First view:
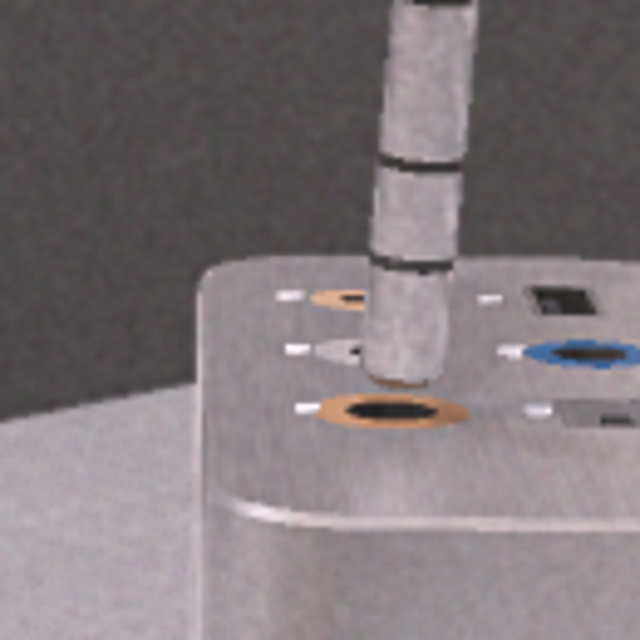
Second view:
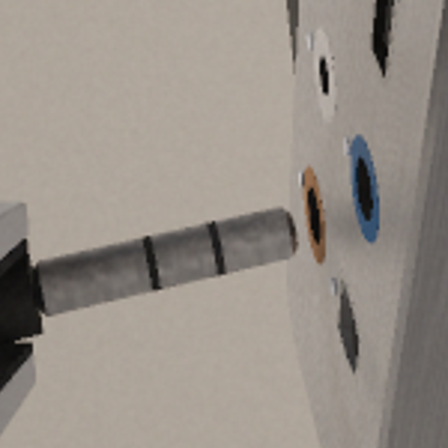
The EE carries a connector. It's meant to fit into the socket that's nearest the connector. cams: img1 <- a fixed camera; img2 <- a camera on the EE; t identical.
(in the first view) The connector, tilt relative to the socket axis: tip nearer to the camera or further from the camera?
Further
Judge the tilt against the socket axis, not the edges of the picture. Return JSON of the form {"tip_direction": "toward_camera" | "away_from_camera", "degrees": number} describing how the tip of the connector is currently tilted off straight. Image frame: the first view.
{"tip_direction": "away_from_camera", "degrees": 3}
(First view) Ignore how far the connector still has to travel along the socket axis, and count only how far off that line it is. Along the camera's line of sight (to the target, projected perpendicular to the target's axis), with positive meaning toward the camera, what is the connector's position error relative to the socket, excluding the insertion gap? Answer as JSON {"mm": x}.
{"mm": 1.7}
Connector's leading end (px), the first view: x=399, y=381
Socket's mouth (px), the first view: x=391, y=411
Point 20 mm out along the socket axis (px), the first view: x=398, y=147
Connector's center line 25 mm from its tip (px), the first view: x=431, y=53
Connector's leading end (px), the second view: x=293, y=230
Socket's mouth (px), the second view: x=314, y=215
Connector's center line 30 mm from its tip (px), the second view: x=34, y=290
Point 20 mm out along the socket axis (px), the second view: x=144, y=238
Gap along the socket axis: 2.7 mm
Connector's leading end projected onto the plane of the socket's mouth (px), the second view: x=314, y=227
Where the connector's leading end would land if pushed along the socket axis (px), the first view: x=398, y=416
